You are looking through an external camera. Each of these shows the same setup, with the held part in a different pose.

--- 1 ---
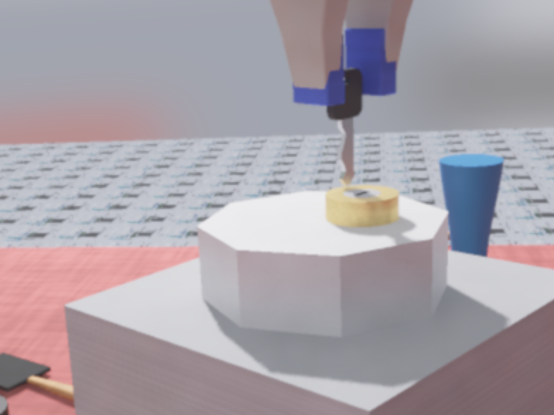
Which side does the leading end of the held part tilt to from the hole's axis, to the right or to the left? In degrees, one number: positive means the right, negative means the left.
0

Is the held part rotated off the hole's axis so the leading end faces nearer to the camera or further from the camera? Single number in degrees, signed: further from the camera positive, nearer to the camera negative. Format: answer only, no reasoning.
0

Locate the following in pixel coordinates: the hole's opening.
x=361, y=193

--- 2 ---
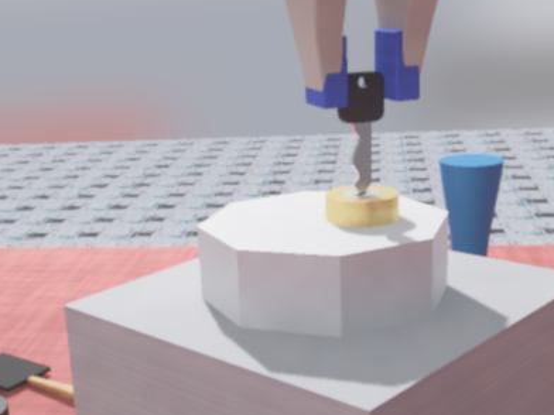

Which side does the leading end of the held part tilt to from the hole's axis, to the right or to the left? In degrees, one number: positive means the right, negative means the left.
-1

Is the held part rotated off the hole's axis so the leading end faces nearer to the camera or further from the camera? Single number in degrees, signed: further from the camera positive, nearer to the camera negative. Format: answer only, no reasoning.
-4

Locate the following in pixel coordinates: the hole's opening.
x=361, y=193

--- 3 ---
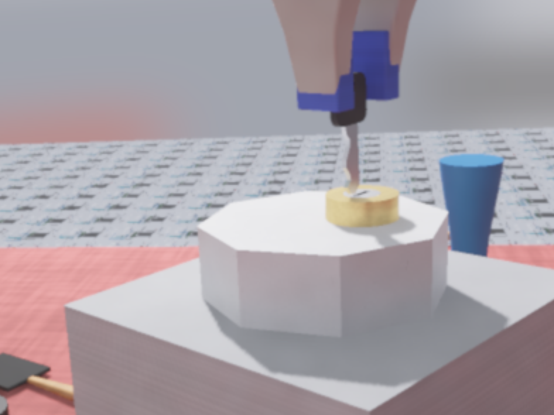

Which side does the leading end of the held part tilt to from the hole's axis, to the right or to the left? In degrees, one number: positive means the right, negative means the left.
1

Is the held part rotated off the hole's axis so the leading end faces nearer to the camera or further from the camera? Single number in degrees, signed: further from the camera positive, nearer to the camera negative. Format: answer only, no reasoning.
0

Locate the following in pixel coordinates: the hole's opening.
x=361, y=193

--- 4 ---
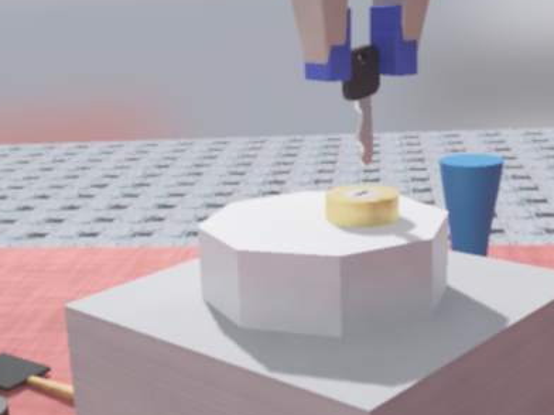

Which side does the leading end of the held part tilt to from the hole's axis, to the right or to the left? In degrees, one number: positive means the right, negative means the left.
2

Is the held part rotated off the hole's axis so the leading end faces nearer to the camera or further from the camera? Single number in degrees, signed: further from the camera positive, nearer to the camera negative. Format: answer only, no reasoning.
6

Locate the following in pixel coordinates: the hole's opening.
x=361, y=193

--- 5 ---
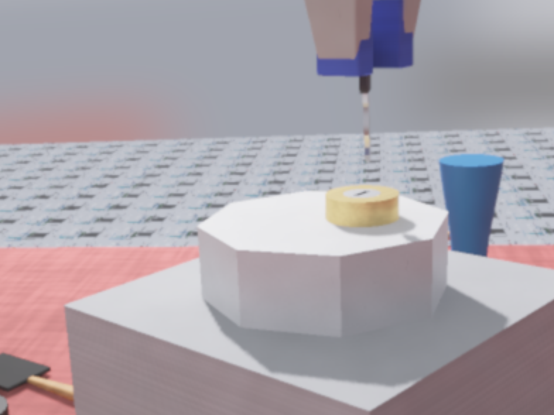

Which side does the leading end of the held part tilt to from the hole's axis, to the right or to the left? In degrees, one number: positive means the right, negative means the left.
1

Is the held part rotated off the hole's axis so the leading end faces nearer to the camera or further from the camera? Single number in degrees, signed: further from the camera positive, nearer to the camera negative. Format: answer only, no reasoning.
0

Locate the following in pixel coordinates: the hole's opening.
x=361, y=193

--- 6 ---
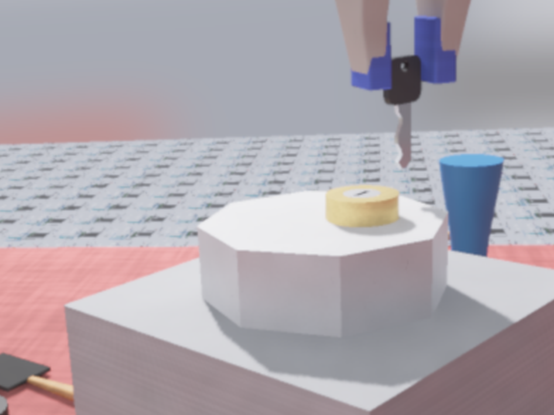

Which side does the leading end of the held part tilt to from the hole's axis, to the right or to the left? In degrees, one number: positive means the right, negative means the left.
0

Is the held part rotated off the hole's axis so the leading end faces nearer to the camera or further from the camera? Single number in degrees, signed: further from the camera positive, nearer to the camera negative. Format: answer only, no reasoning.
1

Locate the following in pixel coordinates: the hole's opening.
x=361, y=193

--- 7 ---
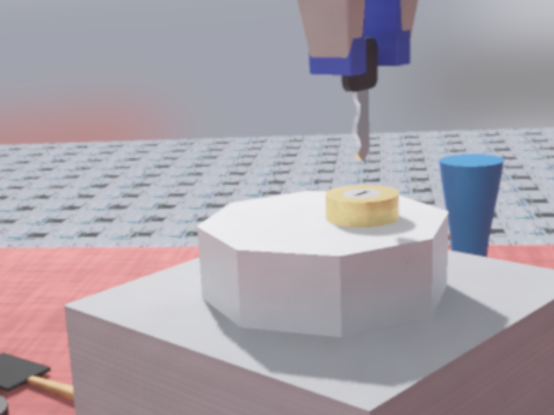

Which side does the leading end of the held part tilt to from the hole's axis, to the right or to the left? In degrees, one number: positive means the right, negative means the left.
0

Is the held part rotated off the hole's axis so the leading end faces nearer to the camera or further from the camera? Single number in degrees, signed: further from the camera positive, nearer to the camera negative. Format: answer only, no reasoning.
0

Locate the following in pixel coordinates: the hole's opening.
x=361, y=193

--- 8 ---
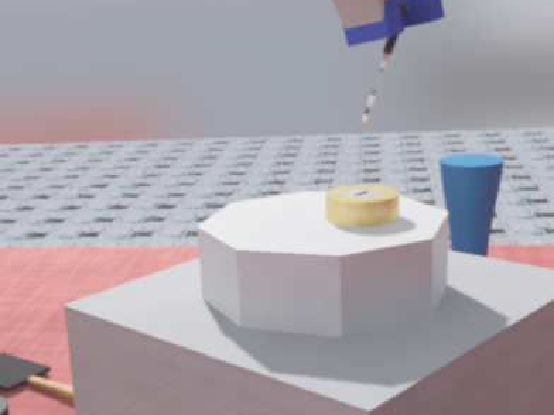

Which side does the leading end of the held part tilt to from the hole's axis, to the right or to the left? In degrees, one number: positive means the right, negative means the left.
-19

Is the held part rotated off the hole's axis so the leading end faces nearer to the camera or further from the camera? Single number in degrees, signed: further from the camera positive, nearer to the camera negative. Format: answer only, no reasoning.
1

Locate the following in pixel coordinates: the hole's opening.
x=361, y=193
